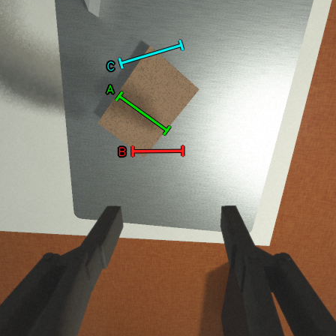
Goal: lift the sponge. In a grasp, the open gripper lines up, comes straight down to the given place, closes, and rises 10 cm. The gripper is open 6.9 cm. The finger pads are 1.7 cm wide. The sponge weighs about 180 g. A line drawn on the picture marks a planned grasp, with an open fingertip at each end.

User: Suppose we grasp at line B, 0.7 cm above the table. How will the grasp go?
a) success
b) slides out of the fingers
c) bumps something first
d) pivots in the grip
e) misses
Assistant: b
